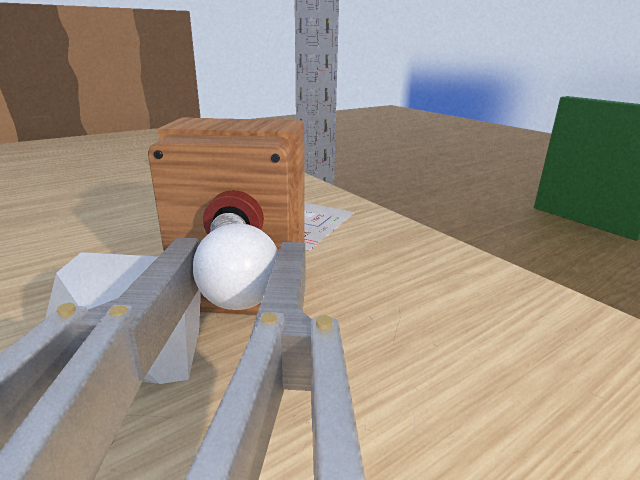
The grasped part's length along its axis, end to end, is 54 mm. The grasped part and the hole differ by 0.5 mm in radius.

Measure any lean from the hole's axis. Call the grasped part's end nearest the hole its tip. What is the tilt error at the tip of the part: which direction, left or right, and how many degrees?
Left, 20°

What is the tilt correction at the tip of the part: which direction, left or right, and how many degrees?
Right, 20°
